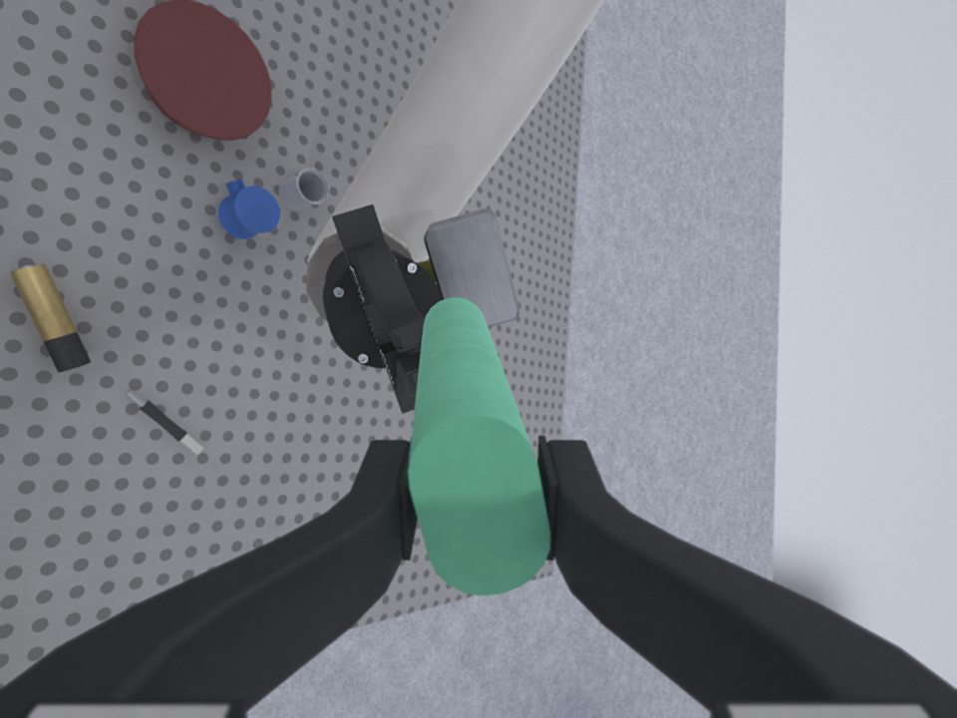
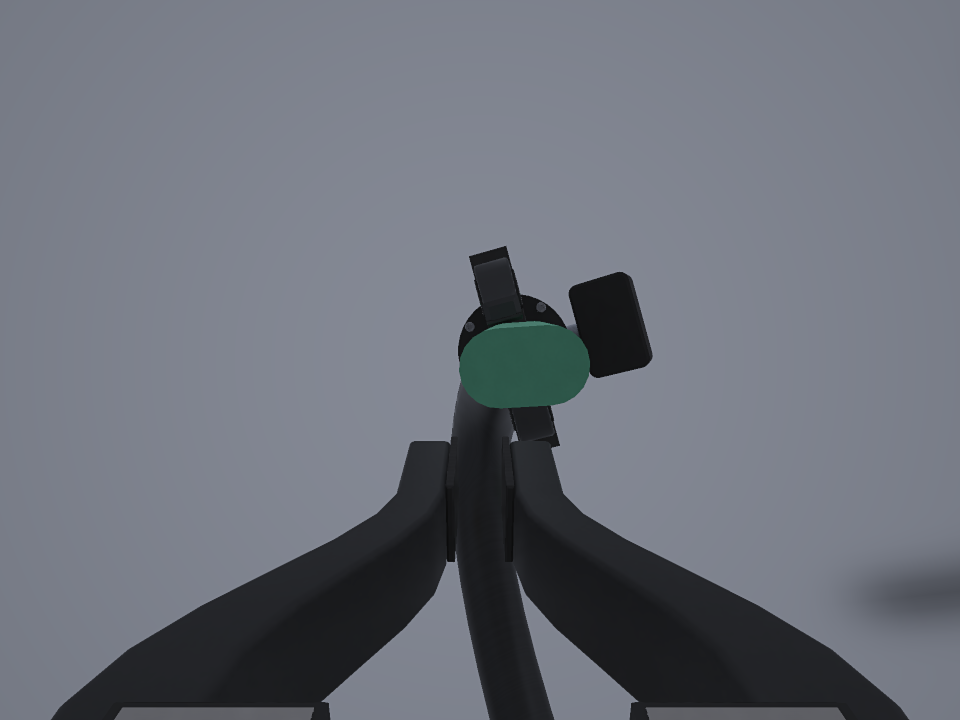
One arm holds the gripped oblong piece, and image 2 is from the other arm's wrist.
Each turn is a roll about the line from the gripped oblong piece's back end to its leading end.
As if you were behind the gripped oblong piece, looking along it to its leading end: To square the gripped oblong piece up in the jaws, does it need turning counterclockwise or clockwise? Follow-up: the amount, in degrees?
11 deg clockwise

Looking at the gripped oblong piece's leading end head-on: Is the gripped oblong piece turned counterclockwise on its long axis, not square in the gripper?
no
